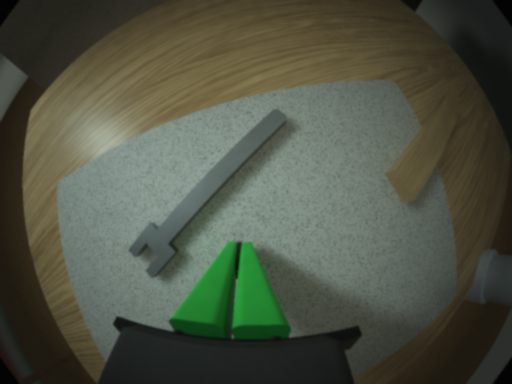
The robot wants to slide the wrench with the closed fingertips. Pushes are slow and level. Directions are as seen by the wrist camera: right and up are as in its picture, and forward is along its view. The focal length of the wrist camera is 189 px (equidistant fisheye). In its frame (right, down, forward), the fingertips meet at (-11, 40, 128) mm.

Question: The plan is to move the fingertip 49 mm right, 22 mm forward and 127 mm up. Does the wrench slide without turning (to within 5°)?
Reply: Yes.

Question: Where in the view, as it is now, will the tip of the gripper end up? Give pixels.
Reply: (298, 93)
